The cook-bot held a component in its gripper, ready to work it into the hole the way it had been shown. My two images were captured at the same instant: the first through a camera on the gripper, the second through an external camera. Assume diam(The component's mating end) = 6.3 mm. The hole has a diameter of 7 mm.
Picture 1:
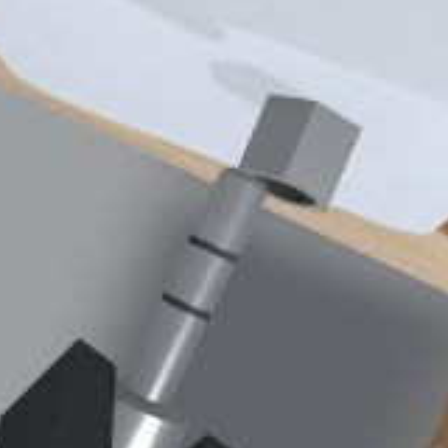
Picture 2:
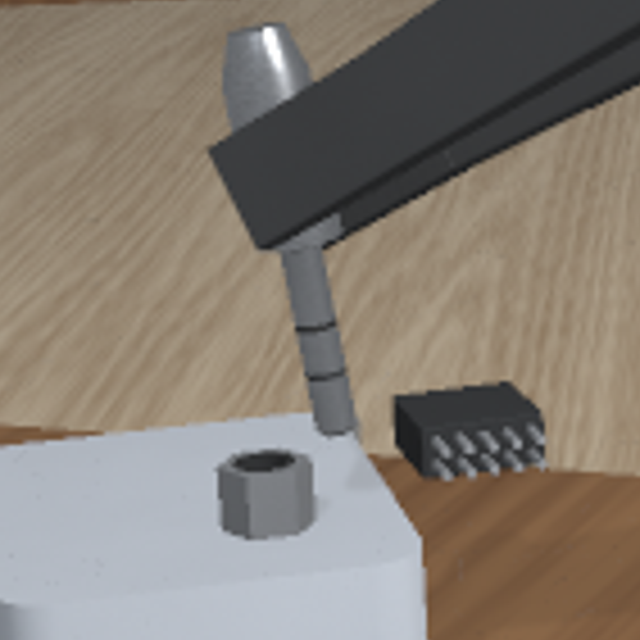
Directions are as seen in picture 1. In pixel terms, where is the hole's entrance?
(282, 190)

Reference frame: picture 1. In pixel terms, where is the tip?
(247, 174)

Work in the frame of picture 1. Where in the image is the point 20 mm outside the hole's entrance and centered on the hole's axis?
(222, 330)

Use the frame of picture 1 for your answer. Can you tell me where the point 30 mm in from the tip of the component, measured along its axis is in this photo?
(142, 399)

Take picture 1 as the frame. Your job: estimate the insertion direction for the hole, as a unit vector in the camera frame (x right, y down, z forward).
[0.39, -0.92, -0.09]

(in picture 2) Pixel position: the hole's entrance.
(264, 462)

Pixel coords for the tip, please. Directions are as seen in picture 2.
(338, 432)

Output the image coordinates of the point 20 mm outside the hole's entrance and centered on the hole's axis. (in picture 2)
(254, 333)

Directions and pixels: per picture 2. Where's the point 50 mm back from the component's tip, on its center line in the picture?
(272, 108)

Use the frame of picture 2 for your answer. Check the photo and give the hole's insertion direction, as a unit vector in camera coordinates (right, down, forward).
[0.06, 0.95, 0.31]

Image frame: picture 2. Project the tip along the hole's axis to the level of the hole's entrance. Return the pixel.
(339, 446)

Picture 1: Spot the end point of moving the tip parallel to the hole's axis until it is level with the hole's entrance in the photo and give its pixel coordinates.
(255, 156)

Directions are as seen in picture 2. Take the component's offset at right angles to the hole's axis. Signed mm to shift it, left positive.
11 mm

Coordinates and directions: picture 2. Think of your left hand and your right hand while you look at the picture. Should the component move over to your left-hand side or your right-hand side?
It should move over to the left-hand side.

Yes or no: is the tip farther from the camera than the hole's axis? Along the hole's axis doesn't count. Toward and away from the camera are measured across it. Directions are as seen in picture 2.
Yes

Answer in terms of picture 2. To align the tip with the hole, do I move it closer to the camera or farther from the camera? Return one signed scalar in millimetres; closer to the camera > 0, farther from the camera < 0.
5

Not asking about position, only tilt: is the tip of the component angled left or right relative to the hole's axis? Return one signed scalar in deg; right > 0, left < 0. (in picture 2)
7

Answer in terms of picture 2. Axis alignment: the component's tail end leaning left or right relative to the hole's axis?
Left

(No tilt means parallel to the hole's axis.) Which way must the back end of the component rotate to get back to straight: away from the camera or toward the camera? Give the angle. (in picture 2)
Toward the camera, 2°

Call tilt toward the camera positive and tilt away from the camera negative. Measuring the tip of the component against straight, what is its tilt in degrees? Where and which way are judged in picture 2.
+2°

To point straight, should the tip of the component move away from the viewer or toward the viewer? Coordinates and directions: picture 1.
away

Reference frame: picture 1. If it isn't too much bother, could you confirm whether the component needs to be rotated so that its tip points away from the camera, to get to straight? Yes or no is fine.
Yes
